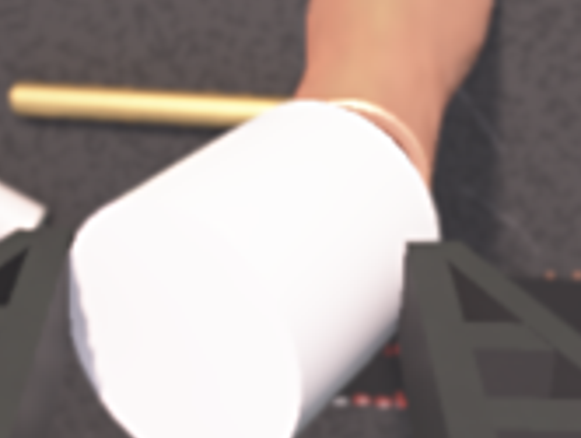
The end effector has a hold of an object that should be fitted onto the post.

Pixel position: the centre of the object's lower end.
(329, 217)

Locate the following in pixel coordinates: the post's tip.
(348, 176)

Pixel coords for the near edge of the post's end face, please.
(369, 106)

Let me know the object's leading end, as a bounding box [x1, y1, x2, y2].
[230, 101, 439, 330]

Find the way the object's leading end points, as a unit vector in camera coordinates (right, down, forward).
[0.55, -0.21, 0.81]

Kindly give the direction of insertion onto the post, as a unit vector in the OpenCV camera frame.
[0.20, -0.28, 0.94]

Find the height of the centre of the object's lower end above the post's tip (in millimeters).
10 mm

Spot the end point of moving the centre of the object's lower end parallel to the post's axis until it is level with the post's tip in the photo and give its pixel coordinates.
(345, 164)

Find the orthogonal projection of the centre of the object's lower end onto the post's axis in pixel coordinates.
(332, 229)

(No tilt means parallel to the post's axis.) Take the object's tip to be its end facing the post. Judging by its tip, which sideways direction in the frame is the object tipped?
Right

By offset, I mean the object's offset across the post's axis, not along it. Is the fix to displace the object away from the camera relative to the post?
Yes

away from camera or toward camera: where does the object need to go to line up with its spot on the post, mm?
away from camera, 1 mm
